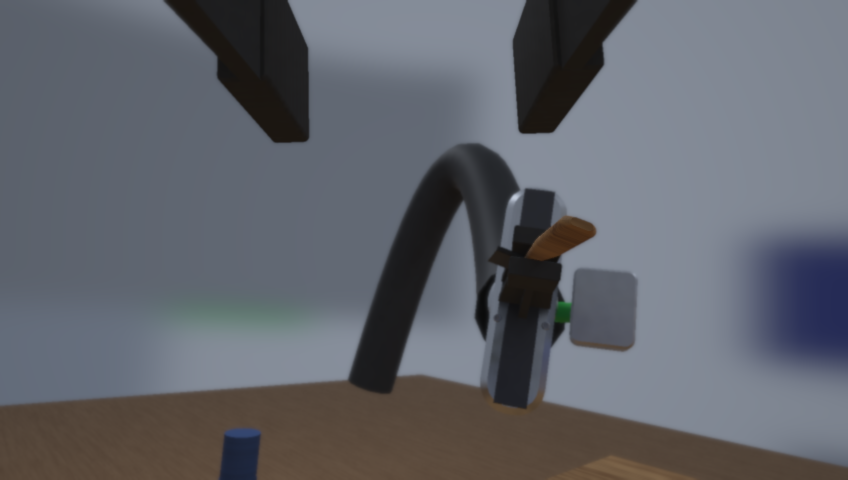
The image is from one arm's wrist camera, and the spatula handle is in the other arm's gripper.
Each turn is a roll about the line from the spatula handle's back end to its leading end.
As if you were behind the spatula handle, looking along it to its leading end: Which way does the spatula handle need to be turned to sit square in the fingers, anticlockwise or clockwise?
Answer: clockwise
